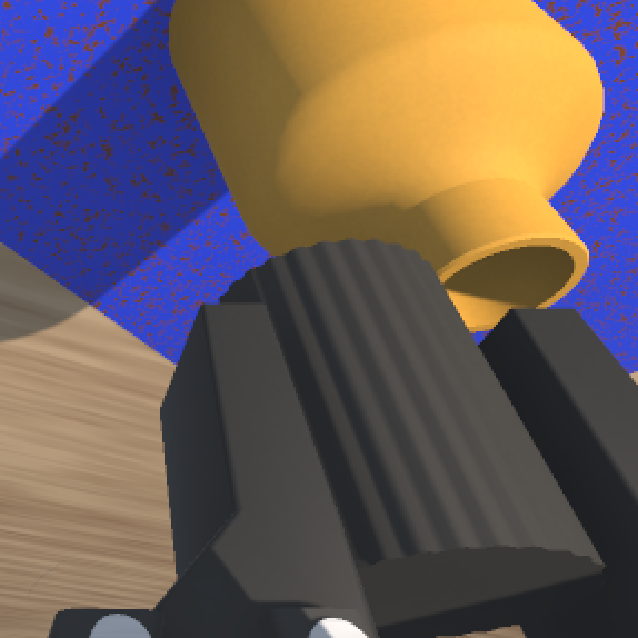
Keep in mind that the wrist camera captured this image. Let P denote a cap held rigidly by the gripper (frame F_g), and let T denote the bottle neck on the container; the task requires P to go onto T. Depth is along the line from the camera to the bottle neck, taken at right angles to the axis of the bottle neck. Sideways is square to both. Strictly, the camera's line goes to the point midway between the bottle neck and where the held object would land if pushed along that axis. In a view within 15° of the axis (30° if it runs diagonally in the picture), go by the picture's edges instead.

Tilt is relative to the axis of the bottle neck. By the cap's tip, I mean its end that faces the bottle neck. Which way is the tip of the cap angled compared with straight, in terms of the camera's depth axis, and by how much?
Away from the camera, 2°
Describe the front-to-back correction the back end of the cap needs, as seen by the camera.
Leaning away from the camera
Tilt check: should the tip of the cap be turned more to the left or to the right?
left
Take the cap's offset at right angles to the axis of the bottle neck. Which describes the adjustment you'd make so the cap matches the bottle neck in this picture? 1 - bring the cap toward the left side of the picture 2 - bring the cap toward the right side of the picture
2
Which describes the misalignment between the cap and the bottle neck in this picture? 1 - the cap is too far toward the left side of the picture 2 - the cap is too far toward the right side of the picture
1
